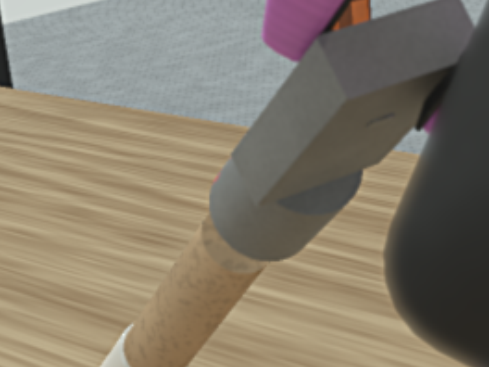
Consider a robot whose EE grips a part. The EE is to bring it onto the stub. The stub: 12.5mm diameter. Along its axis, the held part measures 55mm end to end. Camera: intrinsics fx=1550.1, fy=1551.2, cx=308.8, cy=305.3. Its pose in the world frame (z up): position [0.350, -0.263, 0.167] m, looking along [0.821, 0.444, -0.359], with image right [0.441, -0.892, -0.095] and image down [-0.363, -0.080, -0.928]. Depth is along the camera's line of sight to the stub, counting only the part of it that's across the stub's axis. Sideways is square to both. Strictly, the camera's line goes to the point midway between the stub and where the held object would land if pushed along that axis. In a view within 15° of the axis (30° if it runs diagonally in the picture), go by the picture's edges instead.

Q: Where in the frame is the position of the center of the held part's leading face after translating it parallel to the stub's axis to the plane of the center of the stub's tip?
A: [232, 249]

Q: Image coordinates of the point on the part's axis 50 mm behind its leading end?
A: [386, 64]

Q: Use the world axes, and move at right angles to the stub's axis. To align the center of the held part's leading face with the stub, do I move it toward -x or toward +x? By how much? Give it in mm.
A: +x, 1.9 mm

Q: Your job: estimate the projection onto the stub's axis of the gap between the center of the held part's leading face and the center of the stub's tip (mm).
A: 13.2 mm

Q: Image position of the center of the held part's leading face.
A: [262, 209]

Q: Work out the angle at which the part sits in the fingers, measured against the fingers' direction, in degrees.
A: 9°

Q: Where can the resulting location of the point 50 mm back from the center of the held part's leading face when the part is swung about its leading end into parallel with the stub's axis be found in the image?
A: [404, 16]

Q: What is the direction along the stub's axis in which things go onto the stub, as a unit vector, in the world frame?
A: [0.33, 0.67, -0.66]

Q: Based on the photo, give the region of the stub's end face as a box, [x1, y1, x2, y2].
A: [201, 206, 273, 273]

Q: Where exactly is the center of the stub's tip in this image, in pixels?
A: [237, 239]

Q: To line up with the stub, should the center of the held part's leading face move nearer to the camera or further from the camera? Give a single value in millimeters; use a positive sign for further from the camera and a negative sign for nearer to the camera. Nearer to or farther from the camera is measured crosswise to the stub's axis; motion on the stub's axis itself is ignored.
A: 2.2

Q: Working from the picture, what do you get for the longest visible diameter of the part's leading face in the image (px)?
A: 113 px

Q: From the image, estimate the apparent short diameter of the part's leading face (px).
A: 99 px

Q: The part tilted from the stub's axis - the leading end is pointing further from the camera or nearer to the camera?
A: further

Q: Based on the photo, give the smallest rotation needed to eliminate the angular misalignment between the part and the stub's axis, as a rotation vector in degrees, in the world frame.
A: [-4, 7, 5]

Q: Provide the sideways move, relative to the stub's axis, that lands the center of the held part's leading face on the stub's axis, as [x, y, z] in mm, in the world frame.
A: [1.9, 0.0, 1.0]
